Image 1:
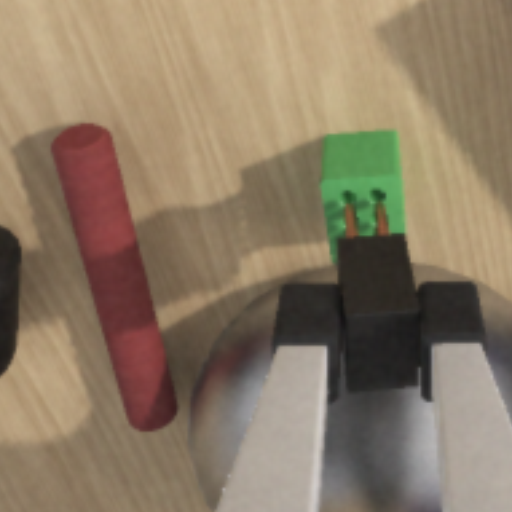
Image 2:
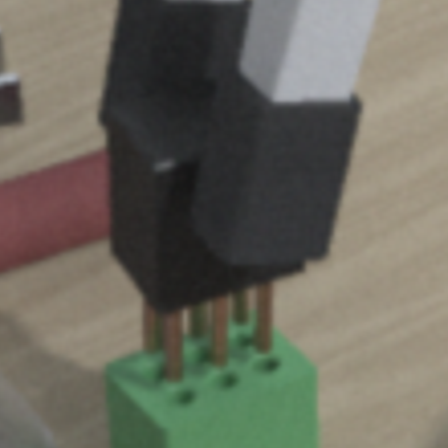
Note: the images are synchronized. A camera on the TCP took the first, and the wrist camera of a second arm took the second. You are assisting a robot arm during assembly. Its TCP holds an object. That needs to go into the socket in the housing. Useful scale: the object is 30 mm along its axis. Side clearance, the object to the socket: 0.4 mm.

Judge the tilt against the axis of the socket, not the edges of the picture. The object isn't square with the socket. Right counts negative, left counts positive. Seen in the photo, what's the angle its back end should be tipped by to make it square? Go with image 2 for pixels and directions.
2°

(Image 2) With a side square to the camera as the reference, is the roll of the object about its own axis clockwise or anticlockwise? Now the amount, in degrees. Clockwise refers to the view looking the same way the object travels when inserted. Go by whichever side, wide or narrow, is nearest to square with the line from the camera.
anticlockwise, 26 deg

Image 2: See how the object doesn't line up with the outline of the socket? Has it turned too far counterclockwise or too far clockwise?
clockwise

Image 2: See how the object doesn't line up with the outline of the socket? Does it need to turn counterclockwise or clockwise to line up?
counterclockwise

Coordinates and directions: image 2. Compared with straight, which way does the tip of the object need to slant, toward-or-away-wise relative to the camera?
Toward the camera

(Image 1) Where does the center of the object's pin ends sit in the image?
x=364, y=230

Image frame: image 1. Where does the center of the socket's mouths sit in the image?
x=364, y=220

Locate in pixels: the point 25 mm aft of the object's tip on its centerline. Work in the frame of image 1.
x=379, y=332

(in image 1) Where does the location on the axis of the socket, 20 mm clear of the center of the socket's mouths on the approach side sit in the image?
x=364, y=298

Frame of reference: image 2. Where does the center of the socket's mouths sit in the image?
x=210, y=367

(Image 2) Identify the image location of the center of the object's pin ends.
x=208, y=348

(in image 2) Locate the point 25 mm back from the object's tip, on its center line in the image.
x=207, y=153

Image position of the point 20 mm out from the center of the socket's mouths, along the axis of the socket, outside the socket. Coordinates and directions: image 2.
x=201, y=205

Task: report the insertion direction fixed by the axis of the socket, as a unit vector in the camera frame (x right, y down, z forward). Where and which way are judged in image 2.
[-0.02, 0.80, 0.60]

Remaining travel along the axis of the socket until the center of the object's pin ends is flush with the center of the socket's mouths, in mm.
2.5 mm

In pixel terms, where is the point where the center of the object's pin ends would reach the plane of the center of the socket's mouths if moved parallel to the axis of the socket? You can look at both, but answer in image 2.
x=209, y=367

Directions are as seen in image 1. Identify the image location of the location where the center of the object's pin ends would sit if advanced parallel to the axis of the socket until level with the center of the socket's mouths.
x=364, y=221
